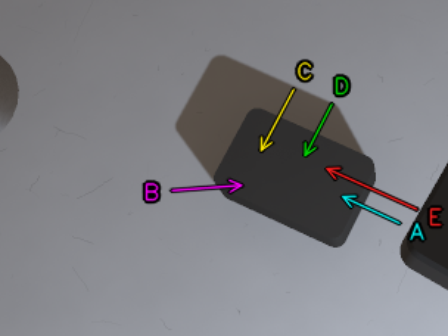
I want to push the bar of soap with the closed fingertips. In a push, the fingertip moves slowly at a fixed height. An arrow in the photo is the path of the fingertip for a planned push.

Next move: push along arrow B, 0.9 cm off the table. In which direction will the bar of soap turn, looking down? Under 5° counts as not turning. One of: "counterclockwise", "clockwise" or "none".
none

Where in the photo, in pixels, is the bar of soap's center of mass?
[296, 177]

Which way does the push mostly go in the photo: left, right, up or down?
right

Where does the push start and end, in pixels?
From [171, 190] to [241, 185]
